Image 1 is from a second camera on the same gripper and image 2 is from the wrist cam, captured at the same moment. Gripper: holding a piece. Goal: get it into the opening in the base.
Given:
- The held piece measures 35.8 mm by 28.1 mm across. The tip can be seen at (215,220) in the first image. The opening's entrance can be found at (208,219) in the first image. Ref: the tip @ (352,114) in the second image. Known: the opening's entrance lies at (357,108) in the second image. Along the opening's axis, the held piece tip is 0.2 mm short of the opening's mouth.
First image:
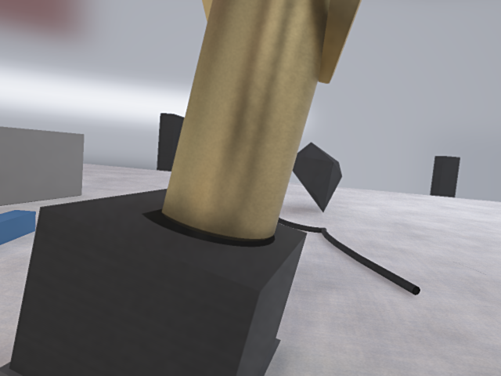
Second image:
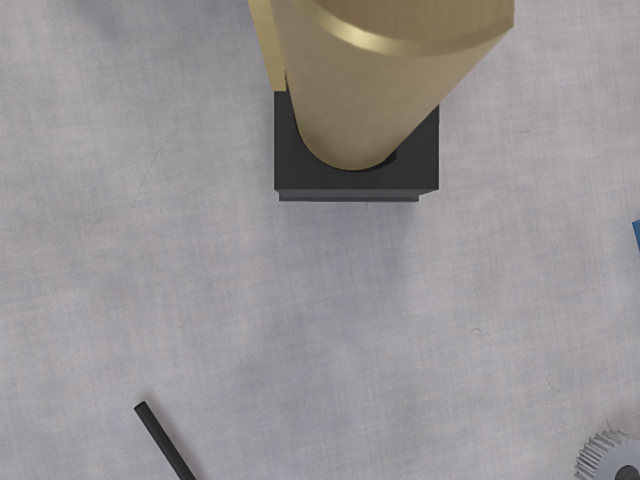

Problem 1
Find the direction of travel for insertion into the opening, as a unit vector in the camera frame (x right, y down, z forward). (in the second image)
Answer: [0.00, -0.03, 1.00]

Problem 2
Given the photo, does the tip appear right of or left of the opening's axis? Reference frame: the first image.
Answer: Right

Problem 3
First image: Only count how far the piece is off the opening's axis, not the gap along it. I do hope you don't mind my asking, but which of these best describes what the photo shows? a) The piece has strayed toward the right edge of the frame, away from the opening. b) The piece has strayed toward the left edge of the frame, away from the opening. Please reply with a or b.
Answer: a

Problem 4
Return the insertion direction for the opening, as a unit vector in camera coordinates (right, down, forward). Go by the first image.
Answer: [-0.26, 0.95, 0.15]

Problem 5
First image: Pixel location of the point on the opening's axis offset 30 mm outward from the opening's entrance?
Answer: (234,119)

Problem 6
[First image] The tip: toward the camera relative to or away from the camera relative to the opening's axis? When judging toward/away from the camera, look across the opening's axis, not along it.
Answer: Away

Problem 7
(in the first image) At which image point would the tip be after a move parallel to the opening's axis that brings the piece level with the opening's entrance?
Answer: (215,220)

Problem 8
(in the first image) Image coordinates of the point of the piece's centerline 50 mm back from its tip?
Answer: (259,50)

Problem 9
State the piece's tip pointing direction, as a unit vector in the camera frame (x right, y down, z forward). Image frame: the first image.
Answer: [-0.26, 0.95, 0.15]

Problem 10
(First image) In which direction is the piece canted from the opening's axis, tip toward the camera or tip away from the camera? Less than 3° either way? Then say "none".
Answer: none

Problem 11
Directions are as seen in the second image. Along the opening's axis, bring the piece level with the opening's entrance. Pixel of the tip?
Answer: (352,114)

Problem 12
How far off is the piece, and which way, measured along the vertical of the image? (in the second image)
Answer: 2 mm toward the bottom

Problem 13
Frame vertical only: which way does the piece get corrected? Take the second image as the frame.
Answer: Toward the top
